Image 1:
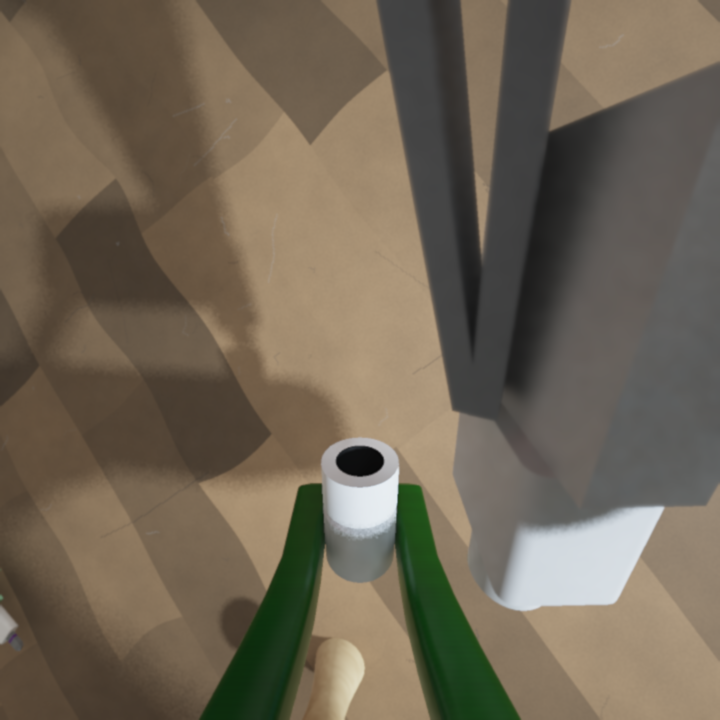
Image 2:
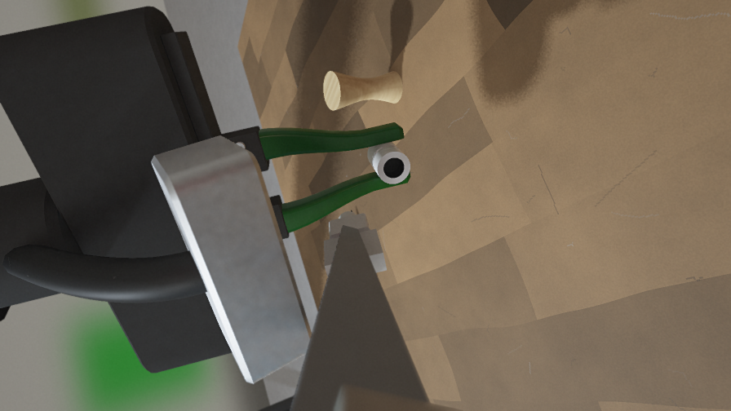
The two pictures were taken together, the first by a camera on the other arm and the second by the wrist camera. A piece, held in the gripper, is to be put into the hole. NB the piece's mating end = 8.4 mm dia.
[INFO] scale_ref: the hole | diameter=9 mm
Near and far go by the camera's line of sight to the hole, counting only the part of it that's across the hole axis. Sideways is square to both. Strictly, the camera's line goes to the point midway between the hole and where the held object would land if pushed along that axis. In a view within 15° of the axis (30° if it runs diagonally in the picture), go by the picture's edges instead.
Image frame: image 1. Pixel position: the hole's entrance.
(359, 459)

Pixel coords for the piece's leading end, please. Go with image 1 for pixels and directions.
(506, 569)

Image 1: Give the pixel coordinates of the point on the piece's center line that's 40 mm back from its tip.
(614, 139)

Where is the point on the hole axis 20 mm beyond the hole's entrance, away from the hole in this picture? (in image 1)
(359, 358)

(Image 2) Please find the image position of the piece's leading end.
(348, 220)

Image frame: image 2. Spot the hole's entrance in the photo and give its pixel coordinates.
(393, 168)

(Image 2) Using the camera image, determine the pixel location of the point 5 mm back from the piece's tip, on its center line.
(349, 225)

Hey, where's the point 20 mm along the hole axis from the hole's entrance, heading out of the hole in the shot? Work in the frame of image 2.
(406, 183)

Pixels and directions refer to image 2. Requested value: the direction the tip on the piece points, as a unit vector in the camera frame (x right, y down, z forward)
[-0.11, -0.36, 0.93]

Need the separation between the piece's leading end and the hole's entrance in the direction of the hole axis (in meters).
0.0038 m

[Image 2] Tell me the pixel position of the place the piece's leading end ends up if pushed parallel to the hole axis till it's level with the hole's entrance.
(346, 216)

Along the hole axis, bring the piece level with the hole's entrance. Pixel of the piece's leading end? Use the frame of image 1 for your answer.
(501, 592)

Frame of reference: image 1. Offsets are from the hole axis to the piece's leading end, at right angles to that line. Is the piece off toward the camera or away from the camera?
toward the camera

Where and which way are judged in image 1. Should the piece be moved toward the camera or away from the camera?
away from the camera

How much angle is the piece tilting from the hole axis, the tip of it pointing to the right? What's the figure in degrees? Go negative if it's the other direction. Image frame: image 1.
1.0

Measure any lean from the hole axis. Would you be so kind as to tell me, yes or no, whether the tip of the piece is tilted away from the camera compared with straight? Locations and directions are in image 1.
Yes

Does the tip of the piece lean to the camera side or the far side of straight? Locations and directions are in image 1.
It leans to the far side, by 4.7°.

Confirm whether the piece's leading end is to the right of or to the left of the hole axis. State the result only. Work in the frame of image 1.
right
